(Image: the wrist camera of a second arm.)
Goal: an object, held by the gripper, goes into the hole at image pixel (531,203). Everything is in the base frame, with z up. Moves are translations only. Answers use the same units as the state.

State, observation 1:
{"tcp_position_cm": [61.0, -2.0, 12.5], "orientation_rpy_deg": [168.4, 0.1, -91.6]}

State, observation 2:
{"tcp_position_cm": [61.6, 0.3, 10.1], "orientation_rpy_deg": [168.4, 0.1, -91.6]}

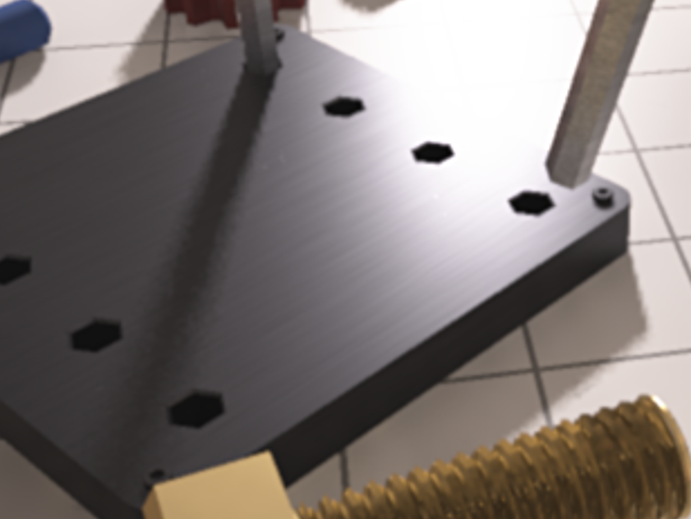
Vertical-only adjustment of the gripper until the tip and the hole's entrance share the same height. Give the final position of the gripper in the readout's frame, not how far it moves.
[61.6, 0.3, 7.9]
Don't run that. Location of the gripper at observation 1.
[61.0, -2.0, 12.5]
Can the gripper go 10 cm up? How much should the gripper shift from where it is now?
[0.0, 0.0, 10.0]
